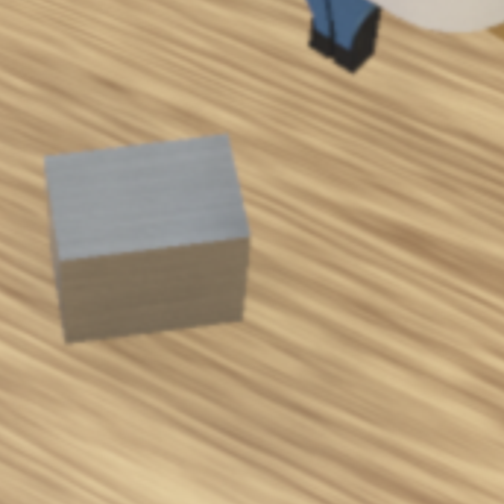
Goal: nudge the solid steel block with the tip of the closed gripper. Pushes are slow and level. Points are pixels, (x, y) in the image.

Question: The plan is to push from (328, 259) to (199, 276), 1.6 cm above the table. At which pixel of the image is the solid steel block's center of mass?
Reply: (145, 240)

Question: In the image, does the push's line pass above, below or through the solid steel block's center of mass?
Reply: Below it

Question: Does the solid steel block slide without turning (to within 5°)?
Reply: No.
